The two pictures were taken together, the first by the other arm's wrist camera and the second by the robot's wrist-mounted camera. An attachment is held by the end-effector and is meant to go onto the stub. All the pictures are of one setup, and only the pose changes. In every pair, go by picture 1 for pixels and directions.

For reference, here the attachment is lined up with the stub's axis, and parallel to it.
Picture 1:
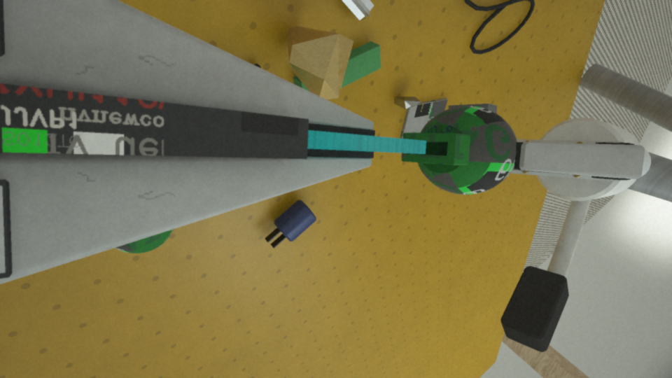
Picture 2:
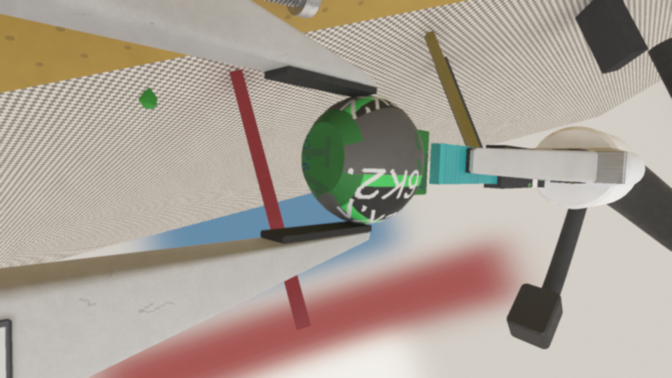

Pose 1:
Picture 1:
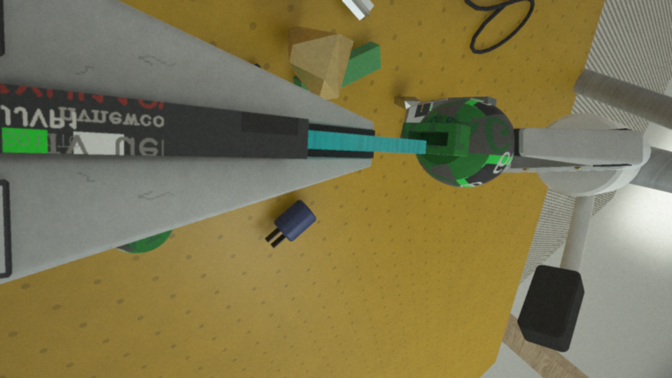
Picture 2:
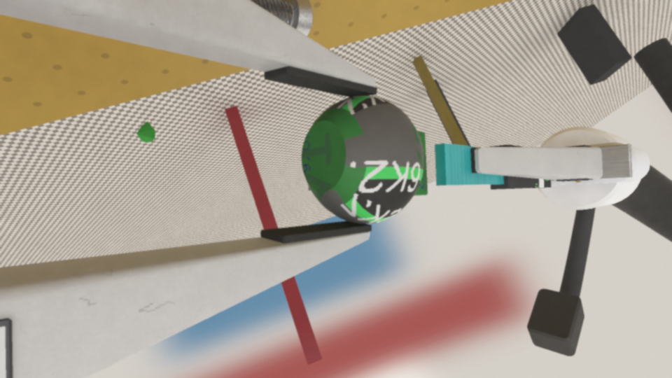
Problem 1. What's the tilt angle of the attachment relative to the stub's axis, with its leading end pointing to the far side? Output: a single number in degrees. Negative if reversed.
-1
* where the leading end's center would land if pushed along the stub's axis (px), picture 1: (406, 136)
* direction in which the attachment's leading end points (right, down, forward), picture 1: [-0.70, 0.02, -0.72]
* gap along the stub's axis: 14.7 mm

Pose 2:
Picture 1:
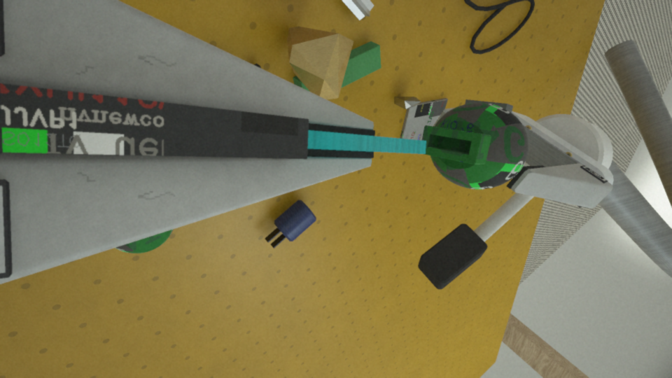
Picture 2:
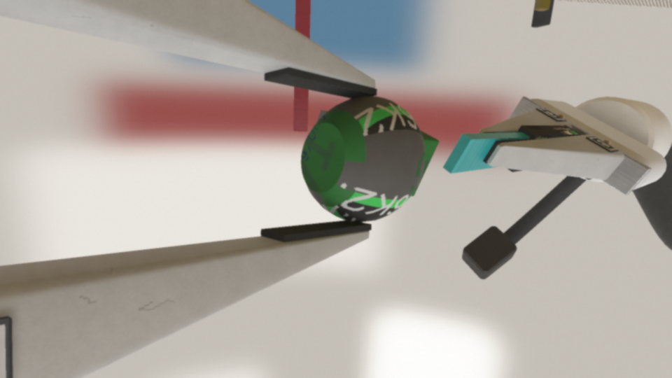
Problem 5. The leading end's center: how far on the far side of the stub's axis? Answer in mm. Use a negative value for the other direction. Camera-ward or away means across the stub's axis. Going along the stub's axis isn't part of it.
-4.7
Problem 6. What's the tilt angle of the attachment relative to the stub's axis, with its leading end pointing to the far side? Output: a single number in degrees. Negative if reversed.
-6
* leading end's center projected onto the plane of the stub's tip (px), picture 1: (416, 141)
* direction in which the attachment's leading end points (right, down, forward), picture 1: [-0.64, 0.05, -0.77]
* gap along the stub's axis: 24.9 mm
